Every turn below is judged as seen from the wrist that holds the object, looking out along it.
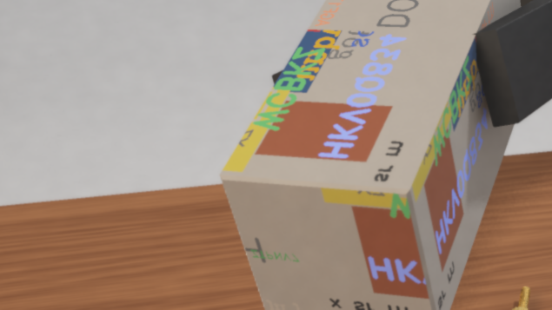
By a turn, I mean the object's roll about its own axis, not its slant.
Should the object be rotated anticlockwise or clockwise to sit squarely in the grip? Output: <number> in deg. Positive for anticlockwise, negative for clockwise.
-15
